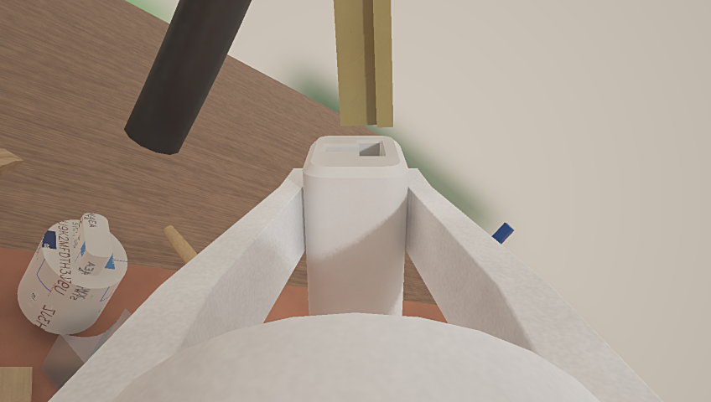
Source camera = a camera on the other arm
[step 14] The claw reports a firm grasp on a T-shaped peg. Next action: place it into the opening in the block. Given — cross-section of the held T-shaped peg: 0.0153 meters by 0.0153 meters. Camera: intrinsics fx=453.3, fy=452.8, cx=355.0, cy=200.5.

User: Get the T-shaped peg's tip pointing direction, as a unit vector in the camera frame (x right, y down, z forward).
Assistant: [0.05, 0.94, 0.33]
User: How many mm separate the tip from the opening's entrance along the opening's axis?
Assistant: 7.9 mm
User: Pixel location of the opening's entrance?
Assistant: x=353, y=147
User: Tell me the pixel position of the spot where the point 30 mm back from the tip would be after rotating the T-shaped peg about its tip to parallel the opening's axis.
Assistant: x=367, y=15
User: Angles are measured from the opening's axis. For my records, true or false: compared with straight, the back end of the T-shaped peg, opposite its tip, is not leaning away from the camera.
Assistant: False
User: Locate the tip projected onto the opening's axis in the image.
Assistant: x=353, y=122
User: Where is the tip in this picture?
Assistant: x=366, y=123
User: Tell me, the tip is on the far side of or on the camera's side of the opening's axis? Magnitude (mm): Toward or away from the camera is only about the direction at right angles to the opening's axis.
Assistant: camera's side, 1.8 mm
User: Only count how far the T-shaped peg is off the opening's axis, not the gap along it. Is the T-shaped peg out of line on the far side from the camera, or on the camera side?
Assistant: On the camera side, 1.8 mm.
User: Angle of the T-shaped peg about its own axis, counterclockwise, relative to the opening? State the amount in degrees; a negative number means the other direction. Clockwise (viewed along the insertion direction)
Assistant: -2
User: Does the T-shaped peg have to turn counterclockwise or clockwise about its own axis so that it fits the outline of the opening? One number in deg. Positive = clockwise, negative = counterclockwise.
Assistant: -2
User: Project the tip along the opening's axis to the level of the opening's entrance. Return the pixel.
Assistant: x=366, y=149
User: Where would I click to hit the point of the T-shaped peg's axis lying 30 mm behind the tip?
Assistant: x=362, y=15
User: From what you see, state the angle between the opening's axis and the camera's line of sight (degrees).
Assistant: 75°
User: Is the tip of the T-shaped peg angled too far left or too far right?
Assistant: Too far right
